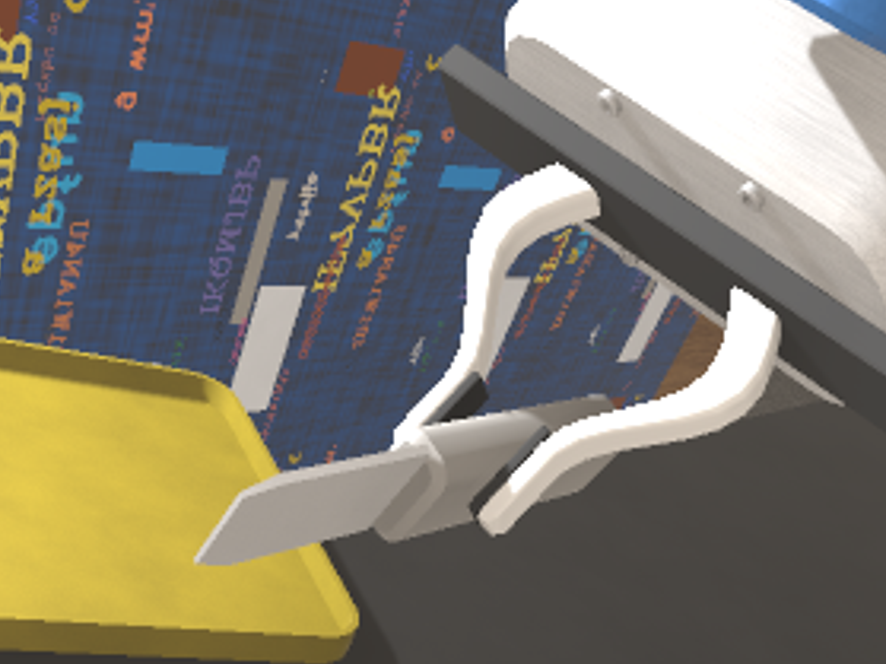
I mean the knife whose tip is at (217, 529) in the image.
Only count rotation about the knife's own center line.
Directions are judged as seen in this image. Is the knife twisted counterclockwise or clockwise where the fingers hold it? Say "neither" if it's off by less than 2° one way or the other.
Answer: clockwise

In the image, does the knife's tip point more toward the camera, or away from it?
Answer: toward

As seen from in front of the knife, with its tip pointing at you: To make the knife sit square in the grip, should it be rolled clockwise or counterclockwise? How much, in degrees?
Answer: counterclockwise, 19°

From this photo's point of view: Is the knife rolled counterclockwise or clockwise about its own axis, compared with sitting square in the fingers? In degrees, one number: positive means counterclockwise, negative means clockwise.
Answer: -19
